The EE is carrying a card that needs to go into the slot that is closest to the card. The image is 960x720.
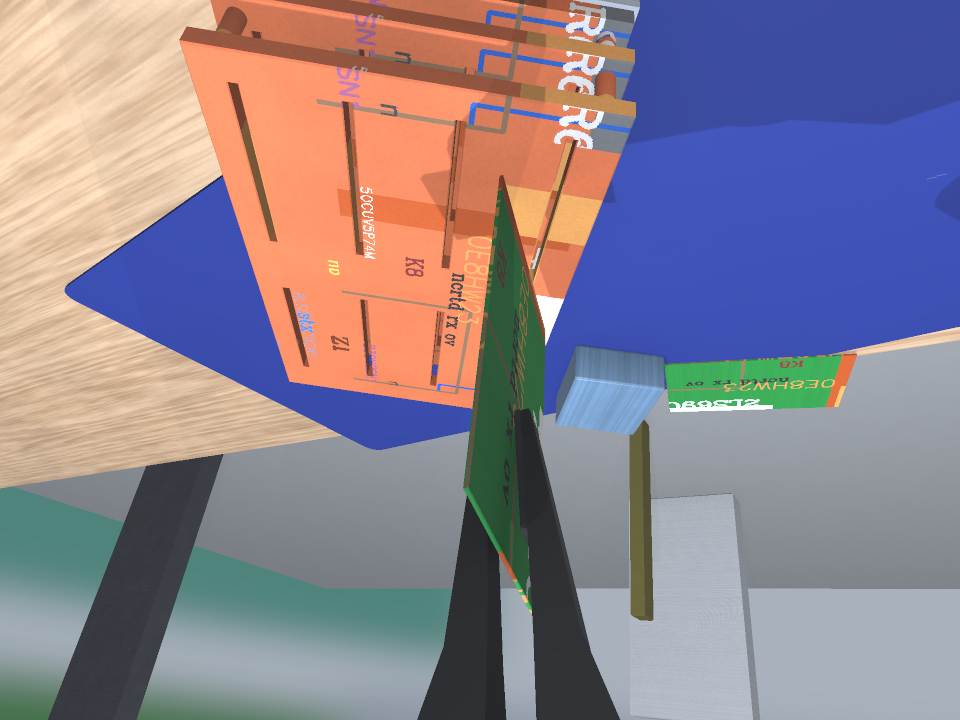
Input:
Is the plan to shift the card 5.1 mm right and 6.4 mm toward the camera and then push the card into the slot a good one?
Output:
No. Swing the card's rear end 11.8° away from the camera, pivoting on its tip. Roll it 22.7° clockwise, as seen from its rear end. Then make that move, and guide it straight in.
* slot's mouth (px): [547, 221]
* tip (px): [525, 261]
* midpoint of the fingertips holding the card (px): [507, 420]
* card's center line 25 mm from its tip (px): [521, 326]
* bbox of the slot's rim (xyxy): [525, 139, 576, 282]
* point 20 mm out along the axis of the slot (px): [543, 281]
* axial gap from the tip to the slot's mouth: 9.0 mm
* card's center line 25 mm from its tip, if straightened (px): [517, 339]
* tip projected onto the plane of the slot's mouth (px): [527, 235]
